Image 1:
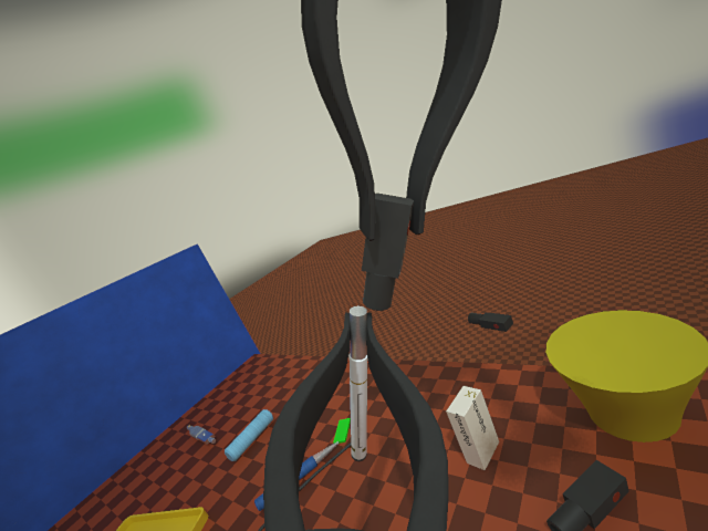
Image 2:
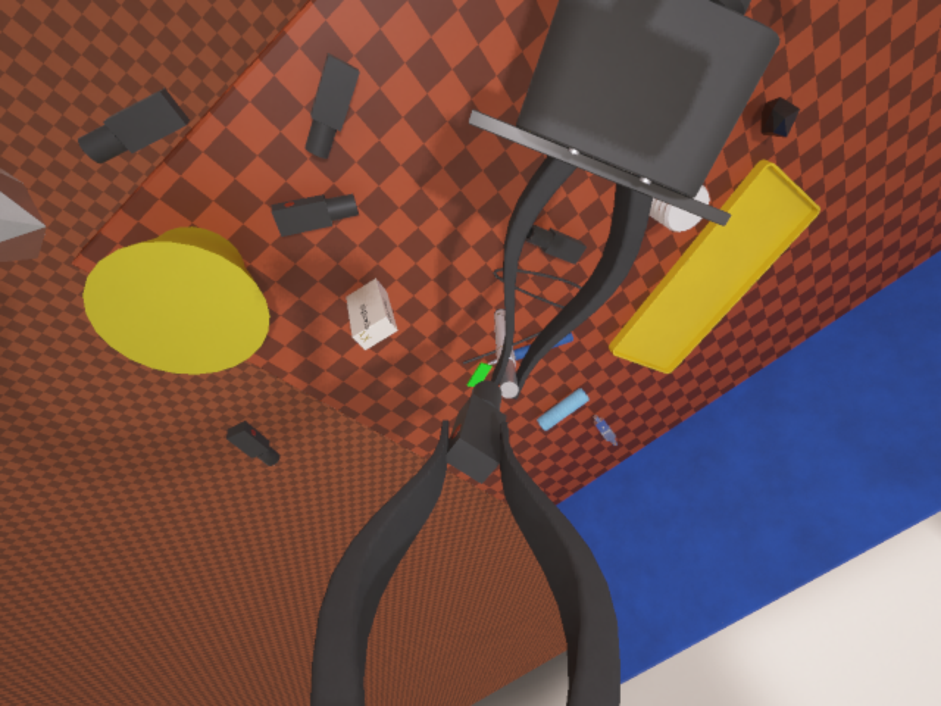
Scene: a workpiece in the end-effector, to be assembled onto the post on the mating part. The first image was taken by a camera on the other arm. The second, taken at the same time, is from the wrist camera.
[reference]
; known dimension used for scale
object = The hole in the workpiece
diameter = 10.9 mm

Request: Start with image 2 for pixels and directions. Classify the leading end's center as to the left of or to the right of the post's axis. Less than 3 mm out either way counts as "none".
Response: left
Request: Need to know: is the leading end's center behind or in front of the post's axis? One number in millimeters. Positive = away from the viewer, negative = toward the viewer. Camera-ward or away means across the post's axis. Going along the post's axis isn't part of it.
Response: 1
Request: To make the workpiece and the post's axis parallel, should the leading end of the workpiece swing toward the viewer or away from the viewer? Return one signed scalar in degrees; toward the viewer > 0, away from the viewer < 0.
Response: 1
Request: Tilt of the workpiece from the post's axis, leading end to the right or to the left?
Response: right
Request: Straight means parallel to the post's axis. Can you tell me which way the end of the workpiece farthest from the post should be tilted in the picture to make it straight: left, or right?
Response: Right
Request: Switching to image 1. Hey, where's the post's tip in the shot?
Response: (358, 311)
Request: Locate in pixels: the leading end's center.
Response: (376, 303)
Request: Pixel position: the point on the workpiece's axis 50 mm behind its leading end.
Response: (389, 220)
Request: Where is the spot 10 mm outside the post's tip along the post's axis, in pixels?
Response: (358, 296)
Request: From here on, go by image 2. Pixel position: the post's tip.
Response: (509, 390)
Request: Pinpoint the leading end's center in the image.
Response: (487, 393)
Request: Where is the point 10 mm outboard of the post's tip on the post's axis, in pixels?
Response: (510, 398)
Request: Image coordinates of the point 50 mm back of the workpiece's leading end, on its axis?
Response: (474, 445)
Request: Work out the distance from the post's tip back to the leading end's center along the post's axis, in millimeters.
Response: 2 mm
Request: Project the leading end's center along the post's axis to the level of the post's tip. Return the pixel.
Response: (487, 392)
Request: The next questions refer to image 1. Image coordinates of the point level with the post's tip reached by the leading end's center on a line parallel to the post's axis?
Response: (376, 305)
